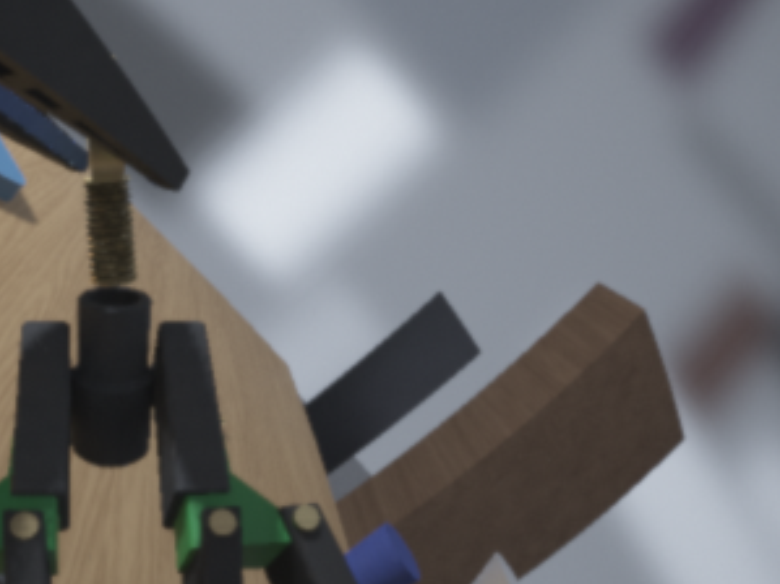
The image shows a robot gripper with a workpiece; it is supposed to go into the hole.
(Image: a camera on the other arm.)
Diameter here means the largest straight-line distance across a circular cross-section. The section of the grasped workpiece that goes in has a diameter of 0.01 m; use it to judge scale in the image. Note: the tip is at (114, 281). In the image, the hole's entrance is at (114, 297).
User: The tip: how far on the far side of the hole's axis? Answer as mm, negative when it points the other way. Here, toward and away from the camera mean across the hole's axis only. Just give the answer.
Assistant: 0.1

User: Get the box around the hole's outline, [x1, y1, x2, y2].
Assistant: [88, 288, 140, 306]

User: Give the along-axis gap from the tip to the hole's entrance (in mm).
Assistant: 3.5 mm

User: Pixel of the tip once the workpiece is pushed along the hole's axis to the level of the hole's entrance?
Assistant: (113, 297)

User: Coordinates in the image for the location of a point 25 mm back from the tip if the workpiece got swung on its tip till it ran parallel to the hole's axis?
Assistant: (116, 158)

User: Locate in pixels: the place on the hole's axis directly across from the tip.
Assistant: (115, 281)
